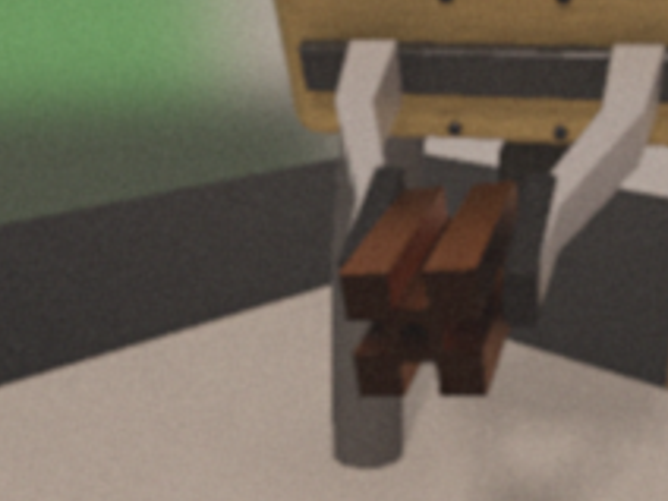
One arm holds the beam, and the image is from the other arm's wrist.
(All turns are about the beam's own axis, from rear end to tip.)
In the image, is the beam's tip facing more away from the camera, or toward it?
toward

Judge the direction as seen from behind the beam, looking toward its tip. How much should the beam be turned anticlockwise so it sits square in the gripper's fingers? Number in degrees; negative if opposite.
+7
